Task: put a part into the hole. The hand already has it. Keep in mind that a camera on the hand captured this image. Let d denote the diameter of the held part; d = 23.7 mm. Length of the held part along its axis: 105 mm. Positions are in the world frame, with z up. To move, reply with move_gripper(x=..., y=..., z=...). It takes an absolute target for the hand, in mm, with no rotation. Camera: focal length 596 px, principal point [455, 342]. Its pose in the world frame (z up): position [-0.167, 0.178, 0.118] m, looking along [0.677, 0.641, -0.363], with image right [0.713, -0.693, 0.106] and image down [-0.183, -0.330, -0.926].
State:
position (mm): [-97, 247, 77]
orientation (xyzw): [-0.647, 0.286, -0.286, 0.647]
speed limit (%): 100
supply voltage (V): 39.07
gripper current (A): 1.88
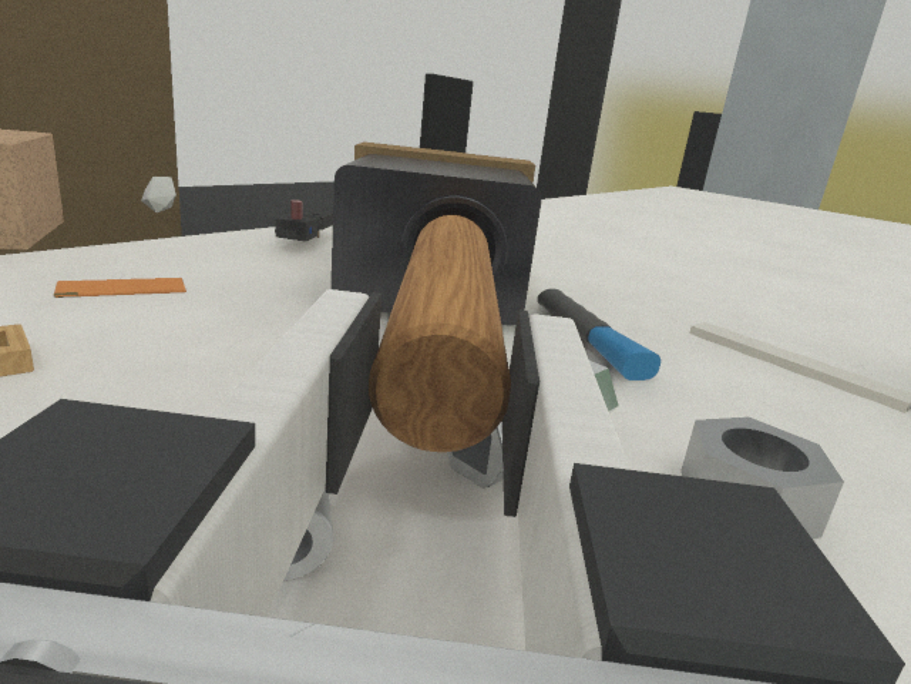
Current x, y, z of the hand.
[-97, 247, 77]
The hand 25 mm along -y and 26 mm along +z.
move_gripper(x=-97, y=222, z=103)
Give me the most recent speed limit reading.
100%
